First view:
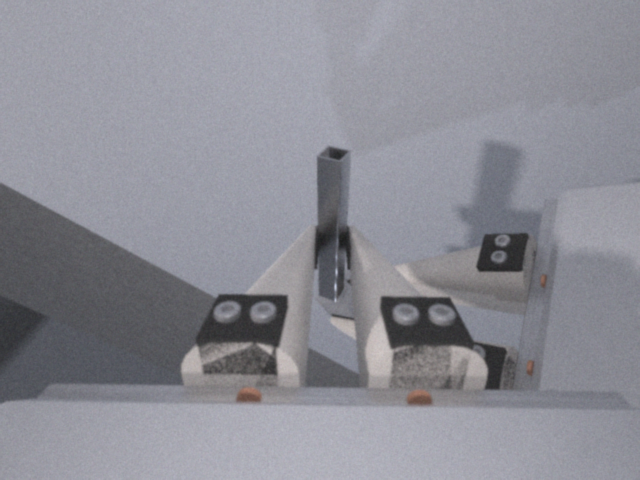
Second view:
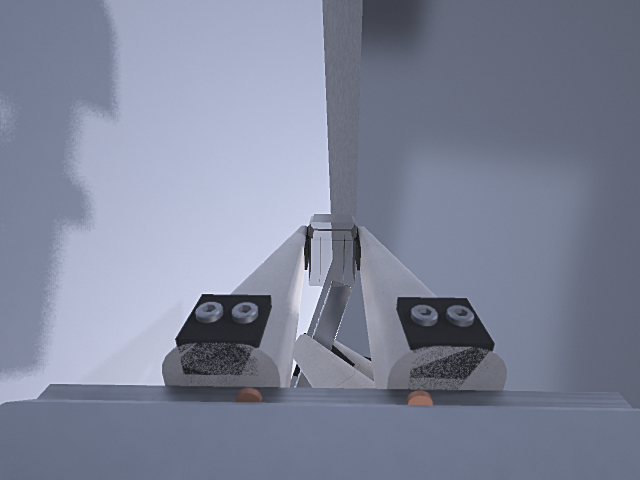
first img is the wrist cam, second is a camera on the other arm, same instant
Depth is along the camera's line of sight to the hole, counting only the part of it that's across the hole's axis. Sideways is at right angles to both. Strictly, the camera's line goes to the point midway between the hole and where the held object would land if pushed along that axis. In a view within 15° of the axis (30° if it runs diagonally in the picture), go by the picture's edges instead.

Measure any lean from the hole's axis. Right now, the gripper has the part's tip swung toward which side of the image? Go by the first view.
Left
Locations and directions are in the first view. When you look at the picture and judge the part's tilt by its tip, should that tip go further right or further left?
The tip should go further right.
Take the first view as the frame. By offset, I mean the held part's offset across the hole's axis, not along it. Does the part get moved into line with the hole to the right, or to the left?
right
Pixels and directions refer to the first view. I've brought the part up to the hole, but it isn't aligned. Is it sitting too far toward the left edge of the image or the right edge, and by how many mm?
The left edge, 4.3 mm
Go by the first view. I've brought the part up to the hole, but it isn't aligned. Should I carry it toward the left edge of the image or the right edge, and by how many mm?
The right edge, 4.3 mm
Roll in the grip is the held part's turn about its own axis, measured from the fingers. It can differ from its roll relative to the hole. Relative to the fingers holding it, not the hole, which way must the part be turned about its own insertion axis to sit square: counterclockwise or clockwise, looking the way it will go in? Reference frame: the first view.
Counterclockwise
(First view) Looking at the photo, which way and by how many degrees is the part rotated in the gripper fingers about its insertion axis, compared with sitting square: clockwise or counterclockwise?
clockwise, 25°
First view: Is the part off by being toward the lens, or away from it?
Toward the lens, 2.3 mm.
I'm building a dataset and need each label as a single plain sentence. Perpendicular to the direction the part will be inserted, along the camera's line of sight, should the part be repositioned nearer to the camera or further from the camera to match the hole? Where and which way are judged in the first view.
It should be repositioned further from the camera.
